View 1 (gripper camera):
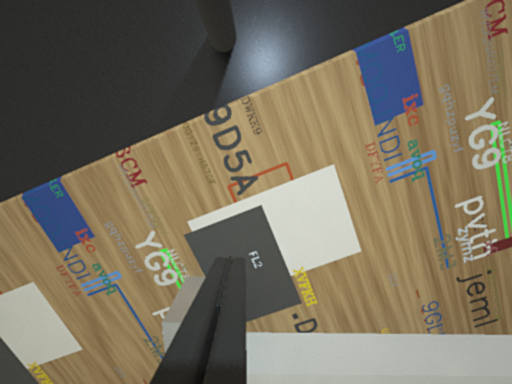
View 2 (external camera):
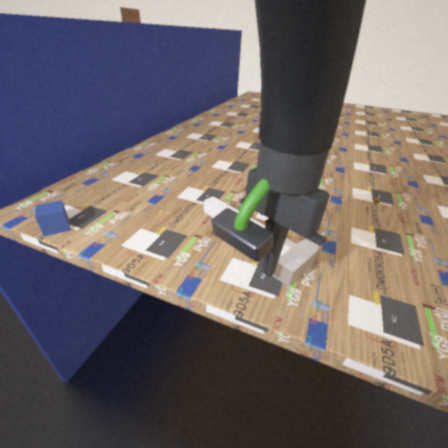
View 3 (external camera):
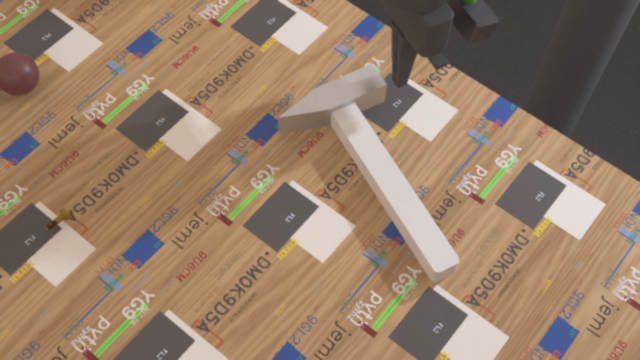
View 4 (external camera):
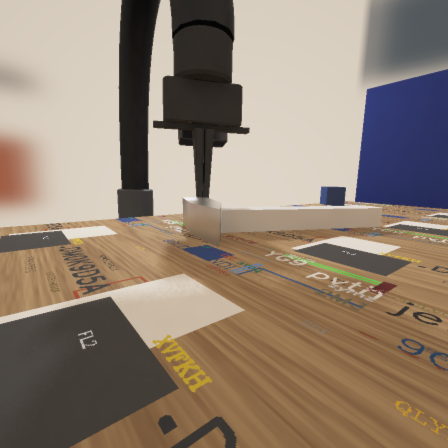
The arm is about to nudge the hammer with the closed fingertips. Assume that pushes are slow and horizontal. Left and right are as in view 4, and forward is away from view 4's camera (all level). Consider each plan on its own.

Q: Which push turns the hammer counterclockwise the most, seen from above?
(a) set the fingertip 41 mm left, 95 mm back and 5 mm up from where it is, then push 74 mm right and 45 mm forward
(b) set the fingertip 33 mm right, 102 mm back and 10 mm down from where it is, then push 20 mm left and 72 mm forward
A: (b)

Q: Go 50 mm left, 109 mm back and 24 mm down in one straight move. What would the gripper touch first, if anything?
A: The hammer

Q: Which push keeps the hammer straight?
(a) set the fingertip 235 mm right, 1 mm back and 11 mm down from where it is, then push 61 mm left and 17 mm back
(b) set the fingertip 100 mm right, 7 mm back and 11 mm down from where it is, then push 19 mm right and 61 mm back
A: (a)

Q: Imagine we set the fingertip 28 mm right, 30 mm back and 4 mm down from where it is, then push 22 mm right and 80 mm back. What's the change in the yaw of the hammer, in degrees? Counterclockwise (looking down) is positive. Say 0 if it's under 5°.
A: -58

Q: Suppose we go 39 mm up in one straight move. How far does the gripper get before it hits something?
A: All the way

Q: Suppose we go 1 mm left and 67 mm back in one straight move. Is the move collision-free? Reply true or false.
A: false
